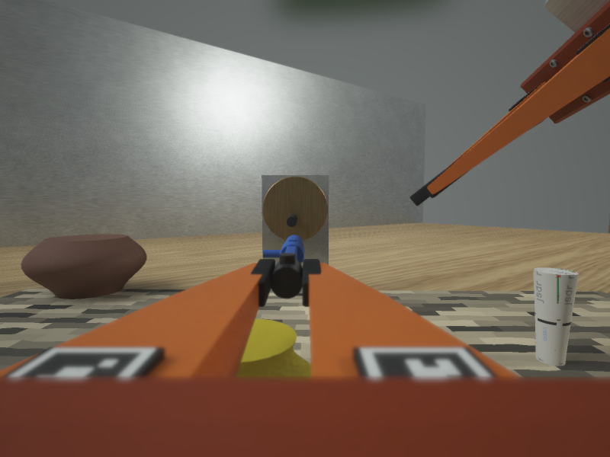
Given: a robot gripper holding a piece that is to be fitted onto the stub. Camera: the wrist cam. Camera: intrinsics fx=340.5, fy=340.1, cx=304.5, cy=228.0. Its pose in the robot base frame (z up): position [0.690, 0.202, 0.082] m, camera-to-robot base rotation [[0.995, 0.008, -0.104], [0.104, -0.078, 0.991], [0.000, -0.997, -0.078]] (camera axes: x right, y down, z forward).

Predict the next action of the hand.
Move the piece 2 mm to the left and 13 mm toward the top of the picture. Then guide it straight on.
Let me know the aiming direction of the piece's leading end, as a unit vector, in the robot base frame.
[-0.10, 0.99, 0.03]
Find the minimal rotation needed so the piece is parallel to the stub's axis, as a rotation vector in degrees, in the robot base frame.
[-2, 0, 1]
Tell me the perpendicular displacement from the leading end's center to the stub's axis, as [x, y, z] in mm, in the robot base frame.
[-2.0, -0.2, 13.3]
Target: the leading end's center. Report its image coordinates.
[294, 243]
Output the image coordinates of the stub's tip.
[291, 221]
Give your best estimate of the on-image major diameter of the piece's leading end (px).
18
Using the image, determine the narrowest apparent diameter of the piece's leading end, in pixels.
17
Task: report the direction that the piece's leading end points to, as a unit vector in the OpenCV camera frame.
[0.00, -0.11, 0.99]
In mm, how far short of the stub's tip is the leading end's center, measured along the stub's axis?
Hard to tell when looking along the axis: roughly 0 to 15 mm. A side view would help.
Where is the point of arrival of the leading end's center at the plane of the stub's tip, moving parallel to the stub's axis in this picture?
[294, 241]
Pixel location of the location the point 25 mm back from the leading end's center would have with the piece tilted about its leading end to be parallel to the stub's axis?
[293, 248]
